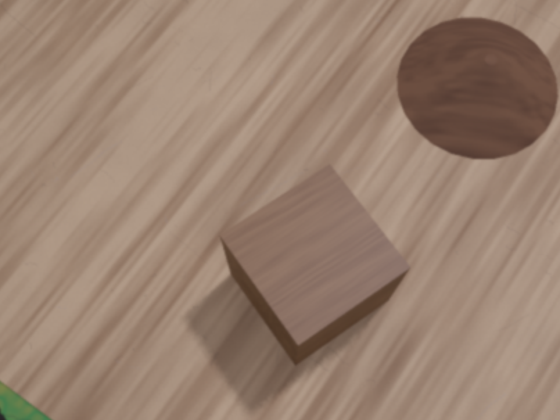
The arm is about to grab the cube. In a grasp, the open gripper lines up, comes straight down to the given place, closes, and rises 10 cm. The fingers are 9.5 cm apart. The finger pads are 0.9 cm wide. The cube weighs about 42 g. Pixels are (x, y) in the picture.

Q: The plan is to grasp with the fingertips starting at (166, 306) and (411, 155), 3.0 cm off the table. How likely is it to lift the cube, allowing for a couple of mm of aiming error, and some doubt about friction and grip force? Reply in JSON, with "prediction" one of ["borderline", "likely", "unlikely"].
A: {"prediction": "likely"}
